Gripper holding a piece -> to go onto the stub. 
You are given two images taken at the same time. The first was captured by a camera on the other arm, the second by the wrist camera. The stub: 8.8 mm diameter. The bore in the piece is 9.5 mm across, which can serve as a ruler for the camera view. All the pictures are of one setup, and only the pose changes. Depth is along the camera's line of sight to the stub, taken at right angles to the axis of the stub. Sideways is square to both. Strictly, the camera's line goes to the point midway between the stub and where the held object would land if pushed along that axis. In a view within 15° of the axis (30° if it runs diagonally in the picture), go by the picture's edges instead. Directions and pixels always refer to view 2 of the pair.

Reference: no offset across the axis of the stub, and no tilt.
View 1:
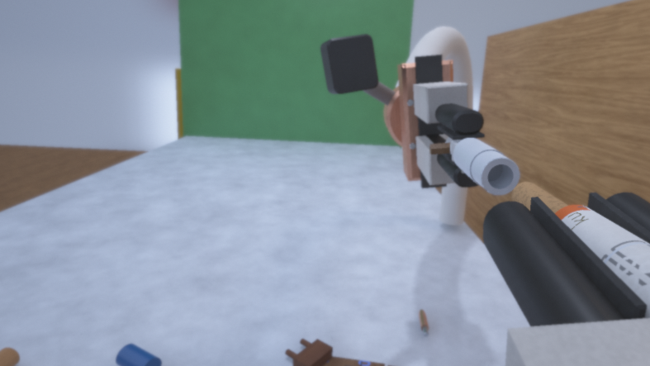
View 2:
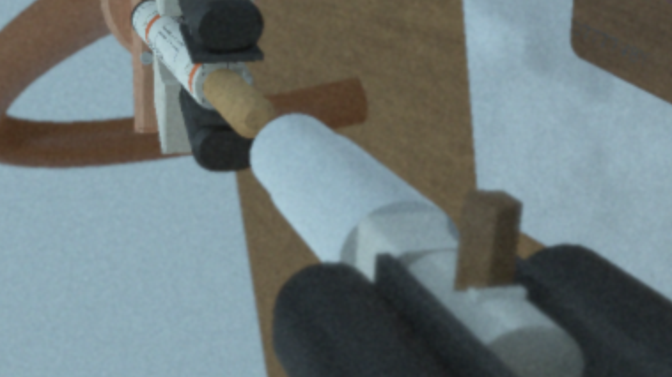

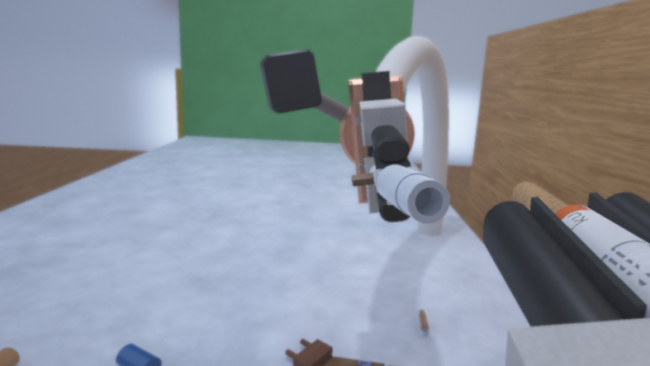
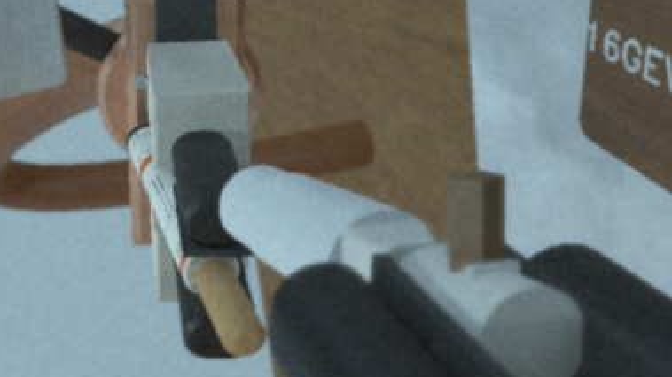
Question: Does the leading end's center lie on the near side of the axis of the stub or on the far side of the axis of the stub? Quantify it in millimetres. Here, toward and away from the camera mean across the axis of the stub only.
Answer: Near side, 26.0 mm

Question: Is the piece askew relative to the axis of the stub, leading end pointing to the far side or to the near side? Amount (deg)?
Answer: Far side, 6.8 degrees

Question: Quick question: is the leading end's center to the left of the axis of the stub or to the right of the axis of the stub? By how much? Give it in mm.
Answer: Right, 14.8 mm

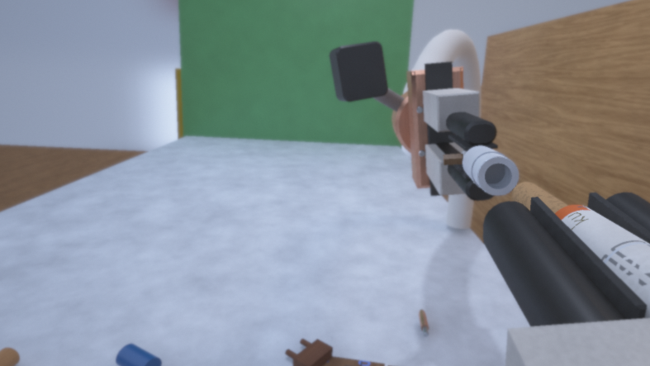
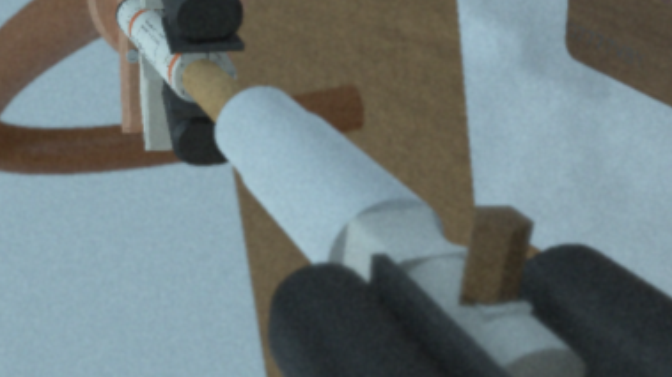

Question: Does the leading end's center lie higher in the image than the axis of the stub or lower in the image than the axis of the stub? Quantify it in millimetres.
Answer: Higher, 1.8 mm

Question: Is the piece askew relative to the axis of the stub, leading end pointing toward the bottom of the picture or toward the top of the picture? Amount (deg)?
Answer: Up, 7.1 degrees

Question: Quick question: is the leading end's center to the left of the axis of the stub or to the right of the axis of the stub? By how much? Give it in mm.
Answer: Left, 1.3 mm

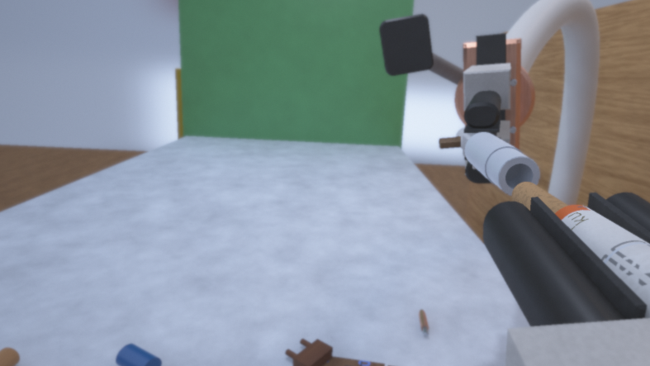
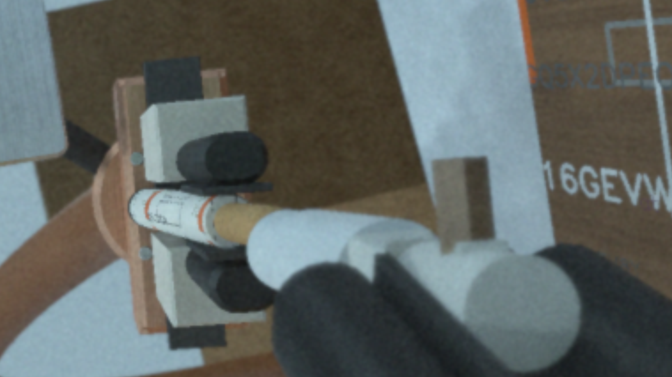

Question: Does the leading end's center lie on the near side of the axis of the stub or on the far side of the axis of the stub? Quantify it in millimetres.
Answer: Near side, 1.4 mm

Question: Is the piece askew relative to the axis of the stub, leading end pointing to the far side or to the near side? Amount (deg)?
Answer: Far side, 2.0 degrees

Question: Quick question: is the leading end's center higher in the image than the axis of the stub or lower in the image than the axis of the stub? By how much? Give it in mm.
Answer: Lower, 3.5 mm

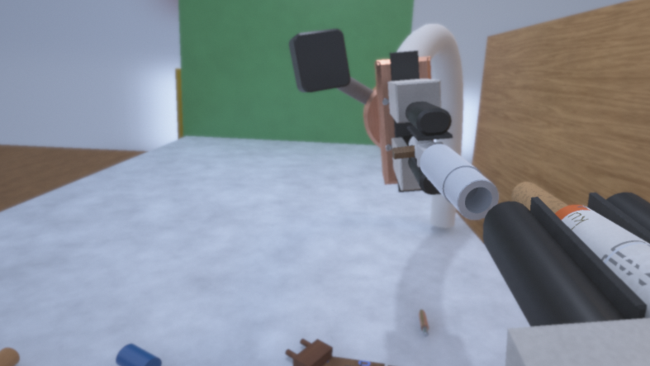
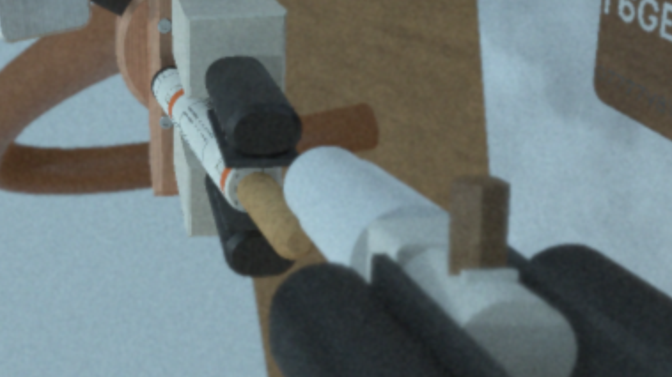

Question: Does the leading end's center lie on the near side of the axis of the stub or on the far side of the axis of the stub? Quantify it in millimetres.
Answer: Near side, 8.3 mm

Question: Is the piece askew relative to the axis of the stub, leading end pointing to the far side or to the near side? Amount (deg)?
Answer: Far side, 9.6 degrees

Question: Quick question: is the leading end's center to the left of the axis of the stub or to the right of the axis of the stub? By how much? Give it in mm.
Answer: Right, 10.4 mm

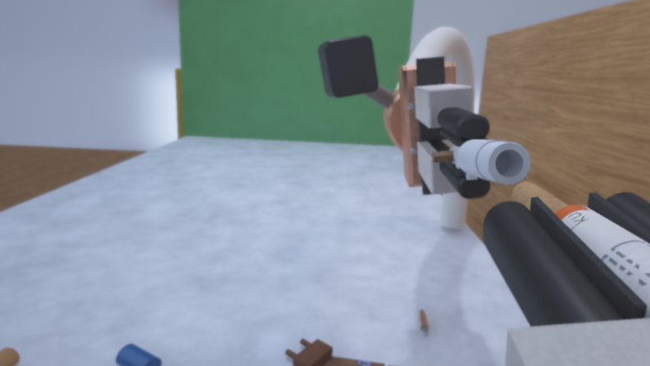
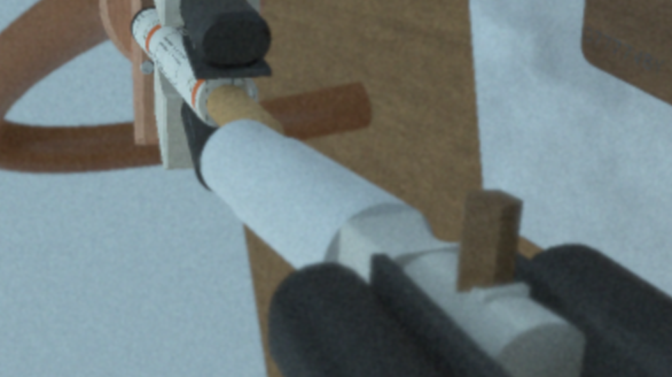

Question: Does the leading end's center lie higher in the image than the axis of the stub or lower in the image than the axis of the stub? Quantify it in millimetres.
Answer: Higher, 0.1 mm

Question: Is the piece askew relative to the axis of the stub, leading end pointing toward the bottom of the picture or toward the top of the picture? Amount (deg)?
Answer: Down, 0.8 degrees

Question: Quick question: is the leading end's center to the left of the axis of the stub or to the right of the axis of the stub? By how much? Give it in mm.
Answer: Left, 7.6 mm
